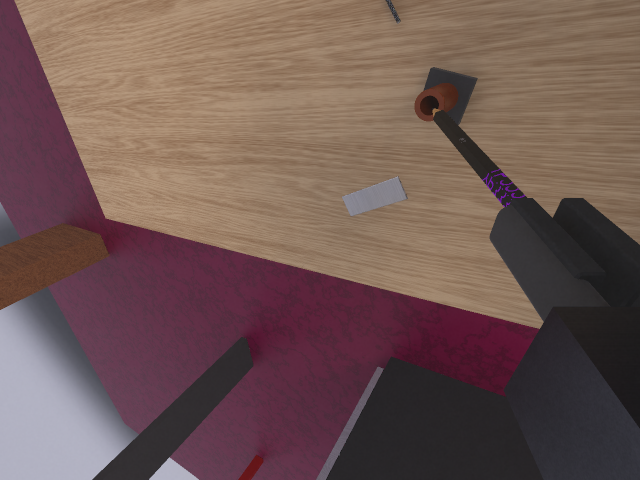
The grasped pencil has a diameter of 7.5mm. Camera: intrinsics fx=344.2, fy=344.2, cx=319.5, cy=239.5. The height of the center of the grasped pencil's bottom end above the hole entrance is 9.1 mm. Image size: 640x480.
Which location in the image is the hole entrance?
(429, 105)
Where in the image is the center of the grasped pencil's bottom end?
(432, 108)
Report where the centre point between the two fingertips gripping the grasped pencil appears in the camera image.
(536, 222)
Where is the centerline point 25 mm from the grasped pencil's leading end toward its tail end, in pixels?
(446, 123)
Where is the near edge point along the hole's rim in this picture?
(437, 100)
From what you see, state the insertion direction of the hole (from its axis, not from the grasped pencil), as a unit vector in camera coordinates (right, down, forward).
[0.51, -0.44, 0.74]
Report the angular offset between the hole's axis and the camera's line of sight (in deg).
17
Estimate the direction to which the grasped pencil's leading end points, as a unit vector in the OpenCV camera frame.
[0.00, -0.60, 0.80]
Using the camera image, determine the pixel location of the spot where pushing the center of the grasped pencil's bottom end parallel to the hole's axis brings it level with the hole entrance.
(437, 106)
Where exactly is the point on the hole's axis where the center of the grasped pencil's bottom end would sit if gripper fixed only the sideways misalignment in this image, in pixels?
(424, 108)
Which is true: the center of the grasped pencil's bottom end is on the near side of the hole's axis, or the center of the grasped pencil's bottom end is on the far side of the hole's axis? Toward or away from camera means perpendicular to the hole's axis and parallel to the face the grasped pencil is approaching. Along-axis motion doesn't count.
near side
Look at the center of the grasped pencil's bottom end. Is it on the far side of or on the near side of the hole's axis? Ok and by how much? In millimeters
3.8 mm to the near side
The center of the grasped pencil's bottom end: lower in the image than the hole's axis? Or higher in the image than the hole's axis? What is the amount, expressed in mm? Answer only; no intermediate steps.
2.4 mm lower
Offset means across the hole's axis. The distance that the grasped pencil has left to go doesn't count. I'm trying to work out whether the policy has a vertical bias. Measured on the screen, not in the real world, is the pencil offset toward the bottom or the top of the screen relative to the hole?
Bottom
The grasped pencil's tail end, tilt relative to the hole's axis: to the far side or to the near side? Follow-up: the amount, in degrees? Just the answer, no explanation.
23° to the near side
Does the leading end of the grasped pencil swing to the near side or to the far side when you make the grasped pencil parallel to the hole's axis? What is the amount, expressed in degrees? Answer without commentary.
23° to the near side
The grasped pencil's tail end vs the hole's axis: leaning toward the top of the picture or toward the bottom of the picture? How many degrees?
22° down
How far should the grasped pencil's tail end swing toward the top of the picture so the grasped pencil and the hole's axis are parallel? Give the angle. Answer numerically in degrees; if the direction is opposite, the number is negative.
22
